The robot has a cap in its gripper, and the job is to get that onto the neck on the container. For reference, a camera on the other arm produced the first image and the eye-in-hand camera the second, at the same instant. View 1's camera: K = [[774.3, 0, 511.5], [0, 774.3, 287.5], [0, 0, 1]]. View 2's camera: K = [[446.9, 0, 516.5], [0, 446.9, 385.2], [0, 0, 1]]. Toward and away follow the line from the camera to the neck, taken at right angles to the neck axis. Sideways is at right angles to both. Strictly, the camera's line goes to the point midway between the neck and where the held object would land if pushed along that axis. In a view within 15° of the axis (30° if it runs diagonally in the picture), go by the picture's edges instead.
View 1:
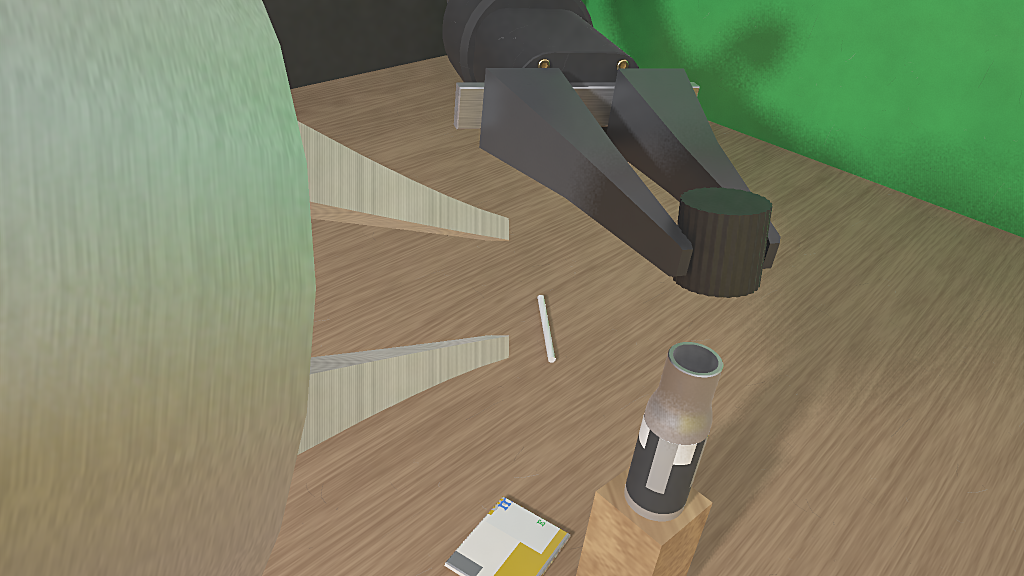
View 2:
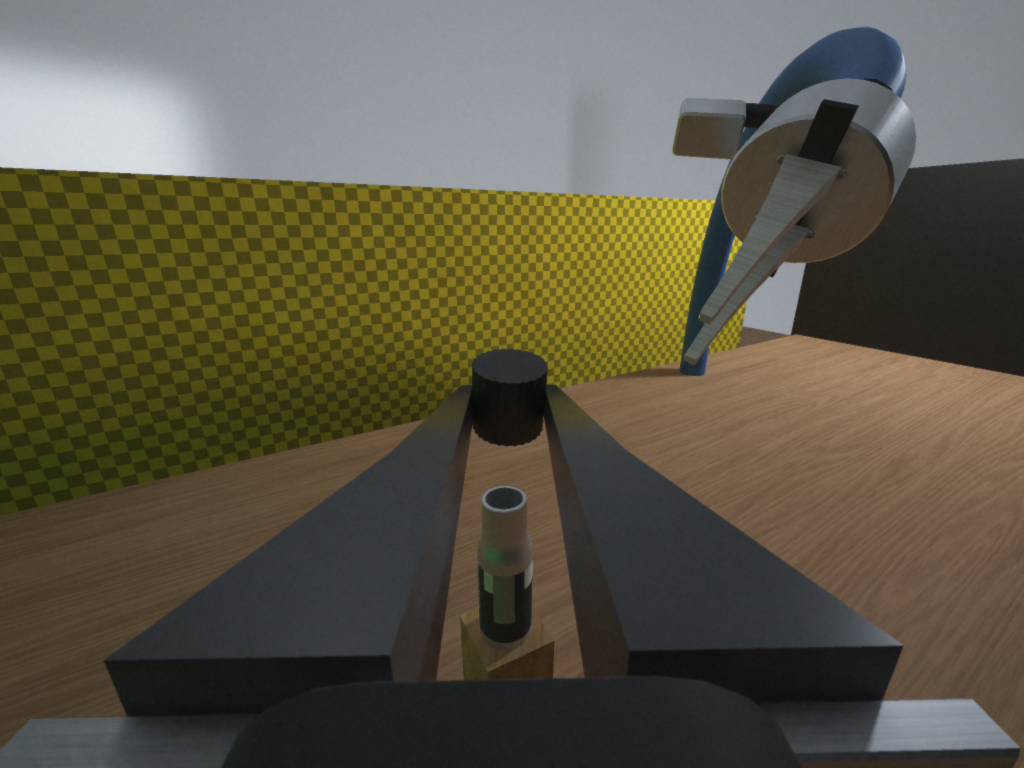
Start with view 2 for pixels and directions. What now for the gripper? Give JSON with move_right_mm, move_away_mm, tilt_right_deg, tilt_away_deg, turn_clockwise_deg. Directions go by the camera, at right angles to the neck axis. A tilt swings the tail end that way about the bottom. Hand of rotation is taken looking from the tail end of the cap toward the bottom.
{"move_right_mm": -1.6, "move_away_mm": -0.4, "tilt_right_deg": -2, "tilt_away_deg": 10, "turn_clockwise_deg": 0}
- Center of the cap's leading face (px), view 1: (715, 279)
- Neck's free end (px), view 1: (695, 358)
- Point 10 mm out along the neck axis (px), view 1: (703, 333)
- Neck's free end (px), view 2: (504, 498)
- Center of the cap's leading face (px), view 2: (507, 424)
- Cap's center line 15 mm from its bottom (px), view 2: (509, 389)
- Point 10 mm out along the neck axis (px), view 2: (503, 475)
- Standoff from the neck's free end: 30.8 mm
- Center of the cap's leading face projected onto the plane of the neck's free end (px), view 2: (508, 497)
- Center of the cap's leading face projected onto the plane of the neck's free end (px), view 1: (691, 359)

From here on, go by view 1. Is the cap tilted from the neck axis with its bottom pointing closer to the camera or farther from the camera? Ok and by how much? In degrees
7 deg closer

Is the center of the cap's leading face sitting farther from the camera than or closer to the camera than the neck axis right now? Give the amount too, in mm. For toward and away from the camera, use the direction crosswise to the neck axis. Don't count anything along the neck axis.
1.3 mm closer

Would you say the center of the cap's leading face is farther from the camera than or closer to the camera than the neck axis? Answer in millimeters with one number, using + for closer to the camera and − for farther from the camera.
1.3
